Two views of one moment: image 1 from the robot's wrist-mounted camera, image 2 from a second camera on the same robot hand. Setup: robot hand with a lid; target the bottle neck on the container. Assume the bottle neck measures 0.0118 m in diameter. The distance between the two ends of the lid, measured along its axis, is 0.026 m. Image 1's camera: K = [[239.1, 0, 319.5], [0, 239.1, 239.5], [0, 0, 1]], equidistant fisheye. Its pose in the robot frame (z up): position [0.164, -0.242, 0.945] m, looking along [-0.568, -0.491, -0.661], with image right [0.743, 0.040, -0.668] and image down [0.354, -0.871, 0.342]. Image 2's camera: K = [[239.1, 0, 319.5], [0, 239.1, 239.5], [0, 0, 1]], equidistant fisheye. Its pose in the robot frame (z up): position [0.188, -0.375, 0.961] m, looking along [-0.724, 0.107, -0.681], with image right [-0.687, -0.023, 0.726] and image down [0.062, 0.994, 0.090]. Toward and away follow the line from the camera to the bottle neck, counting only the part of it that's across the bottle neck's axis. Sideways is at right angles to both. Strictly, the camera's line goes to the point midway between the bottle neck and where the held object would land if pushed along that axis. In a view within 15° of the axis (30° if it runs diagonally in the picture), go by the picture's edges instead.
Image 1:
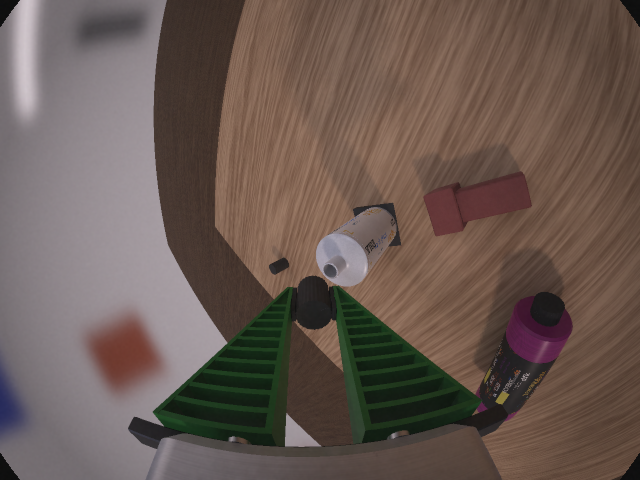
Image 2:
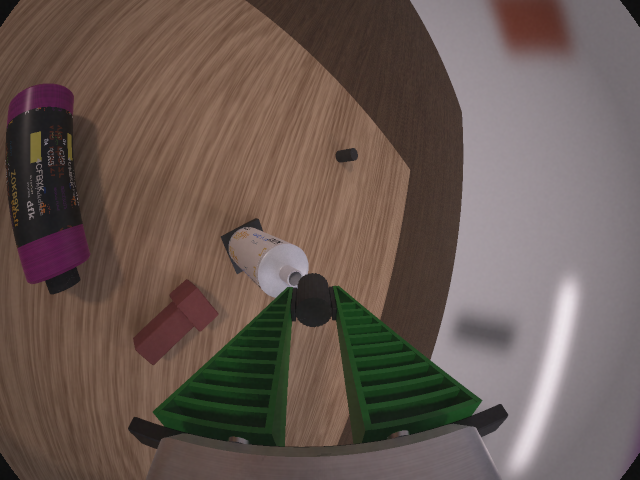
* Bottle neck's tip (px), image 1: (330, 271)
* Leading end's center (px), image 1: (312, 289)
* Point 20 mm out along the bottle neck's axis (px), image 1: (313, 285)
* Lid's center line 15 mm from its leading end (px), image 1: (313, 303)
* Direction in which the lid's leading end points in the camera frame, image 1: [-0.04, -0.31, 0.95]
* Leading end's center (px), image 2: (312, 286)
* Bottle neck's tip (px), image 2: (295, 278)
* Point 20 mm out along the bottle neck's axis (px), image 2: (312, 289)
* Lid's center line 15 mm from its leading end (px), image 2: (313, 300)
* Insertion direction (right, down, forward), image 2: [-0.57, -0.18, 0.80]
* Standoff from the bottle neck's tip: 20.6 mm
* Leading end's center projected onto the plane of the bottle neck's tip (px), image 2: (295, 275)
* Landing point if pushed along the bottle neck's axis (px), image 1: (329, 273)
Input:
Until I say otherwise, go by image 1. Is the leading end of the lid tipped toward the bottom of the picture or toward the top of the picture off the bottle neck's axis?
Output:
Up
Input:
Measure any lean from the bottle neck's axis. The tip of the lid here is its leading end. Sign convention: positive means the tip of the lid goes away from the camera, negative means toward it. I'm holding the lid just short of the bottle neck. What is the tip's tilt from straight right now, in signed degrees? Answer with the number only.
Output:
25
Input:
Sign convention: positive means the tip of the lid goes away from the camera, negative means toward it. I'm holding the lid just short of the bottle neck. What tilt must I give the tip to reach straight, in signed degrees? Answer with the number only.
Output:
-25
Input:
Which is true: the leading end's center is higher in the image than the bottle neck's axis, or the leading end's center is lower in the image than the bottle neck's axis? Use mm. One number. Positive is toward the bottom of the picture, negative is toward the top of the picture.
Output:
+1.2
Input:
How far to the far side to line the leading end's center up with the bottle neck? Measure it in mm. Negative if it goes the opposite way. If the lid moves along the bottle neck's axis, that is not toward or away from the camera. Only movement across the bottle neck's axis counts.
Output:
-1.7
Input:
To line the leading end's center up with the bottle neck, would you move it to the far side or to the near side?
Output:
Near side
